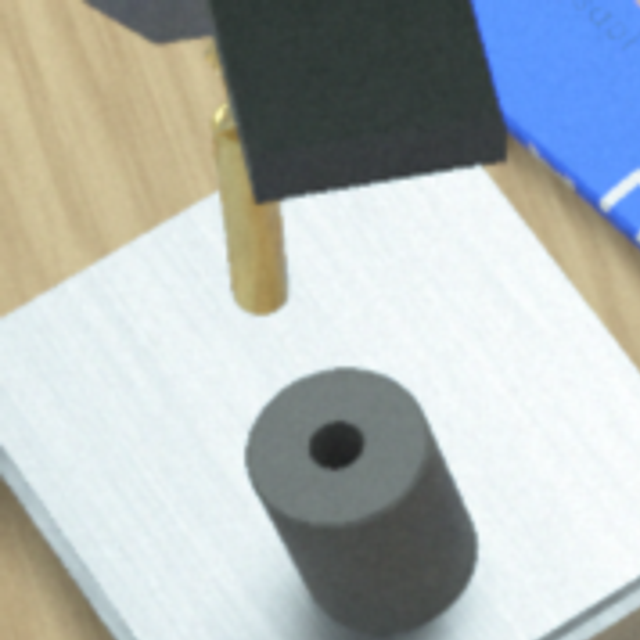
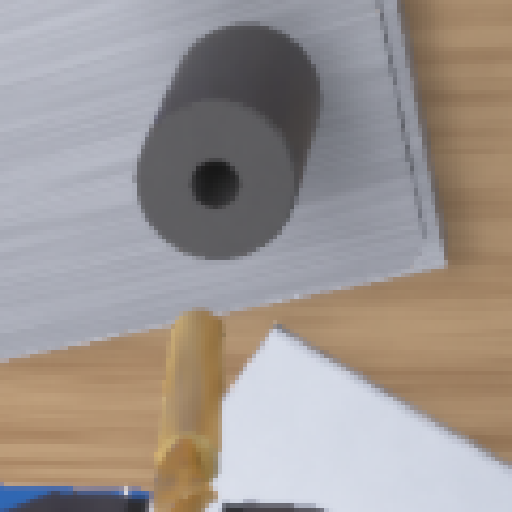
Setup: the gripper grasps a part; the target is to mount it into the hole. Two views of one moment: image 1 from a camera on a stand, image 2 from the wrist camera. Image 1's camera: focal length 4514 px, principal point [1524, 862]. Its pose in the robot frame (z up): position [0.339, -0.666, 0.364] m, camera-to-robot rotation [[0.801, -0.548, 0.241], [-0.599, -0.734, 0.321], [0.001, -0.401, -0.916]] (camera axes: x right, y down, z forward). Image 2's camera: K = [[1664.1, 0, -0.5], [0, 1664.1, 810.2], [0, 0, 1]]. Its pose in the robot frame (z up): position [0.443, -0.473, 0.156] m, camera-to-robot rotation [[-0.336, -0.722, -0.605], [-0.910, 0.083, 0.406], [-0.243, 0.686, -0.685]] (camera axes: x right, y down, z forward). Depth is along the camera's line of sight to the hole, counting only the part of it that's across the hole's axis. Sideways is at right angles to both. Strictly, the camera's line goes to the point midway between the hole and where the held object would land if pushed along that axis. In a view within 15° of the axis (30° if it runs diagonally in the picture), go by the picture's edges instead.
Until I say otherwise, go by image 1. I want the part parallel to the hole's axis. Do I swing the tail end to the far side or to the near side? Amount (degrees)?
9° to the far side

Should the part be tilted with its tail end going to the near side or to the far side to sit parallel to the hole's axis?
far side

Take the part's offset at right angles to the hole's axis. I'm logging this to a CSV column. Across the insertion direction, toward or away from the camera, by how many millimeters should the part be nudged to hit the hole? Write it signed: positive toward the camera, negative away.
-3.6

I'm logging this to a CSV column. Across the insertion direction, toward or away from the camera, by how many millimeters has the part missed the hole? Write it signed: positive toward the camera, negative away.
3.6
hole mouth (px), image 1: [336, 445]
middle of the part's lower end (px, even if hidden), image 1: [260, 293]
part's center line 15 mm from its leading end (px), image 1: [252, 215]
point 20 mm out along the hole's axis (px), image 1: [285, 341]
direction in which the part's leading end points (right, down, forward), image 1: [-0.21, 0.34, 0.92]
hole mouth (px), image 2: [215, 184]
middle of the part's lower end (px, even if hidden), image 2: [197, 334]
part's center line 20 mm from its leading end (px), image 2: [191, 411]
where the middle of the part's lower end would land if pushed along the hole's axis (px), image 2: [248, 181]
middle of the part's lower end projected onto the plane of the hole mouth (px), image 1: [350, 474]
